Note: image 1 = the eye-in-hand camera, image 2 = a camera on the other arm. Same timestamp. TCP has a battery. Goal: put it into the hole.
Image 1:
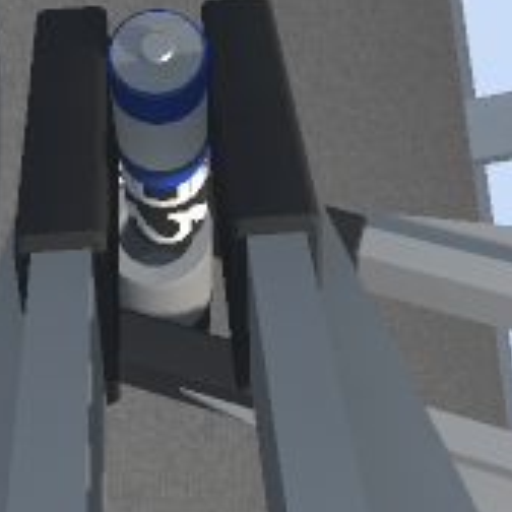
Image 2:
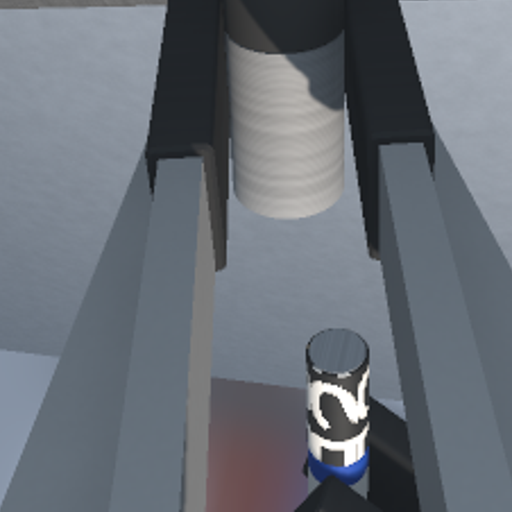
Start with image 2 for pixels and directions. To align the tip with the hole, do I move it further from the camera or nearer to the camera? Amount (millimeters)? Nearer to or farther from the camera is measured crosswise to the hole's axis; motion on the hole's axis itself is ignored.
4.7 mm further
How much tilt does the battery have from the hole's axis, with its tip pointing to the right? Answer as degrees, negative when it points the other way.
0
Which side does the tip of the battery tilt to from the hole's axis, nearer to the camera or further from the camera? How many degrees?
0°
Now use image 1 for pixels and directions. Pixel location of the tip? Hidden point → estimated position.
(167, 209)
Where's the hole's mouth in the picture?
(155, 229)
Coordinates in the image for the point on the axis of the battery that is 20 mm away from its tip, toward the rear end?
(163, 147)
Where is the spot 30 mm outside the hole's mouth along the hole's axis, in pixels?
(148, 149)
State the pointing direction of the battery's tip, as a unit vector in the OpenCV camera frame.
[-0.01, 0.55, 0.83]
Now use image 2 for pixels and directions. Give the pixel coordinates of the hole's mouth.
(288, 183)
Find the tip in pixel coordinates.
(337, 350)
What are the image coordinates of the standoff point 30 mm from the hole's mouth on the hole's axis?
(292, 330)
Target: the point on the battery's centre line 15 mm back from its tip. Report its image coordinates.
(337, 417)
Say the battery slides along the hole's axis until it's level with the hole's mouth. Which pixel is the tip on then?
(337, 201)
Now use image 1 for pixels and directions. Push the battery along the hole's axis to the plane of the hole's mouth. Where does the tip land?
(171, 282)
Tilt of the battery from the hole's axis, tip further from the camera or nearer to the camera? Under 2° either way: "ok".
ok
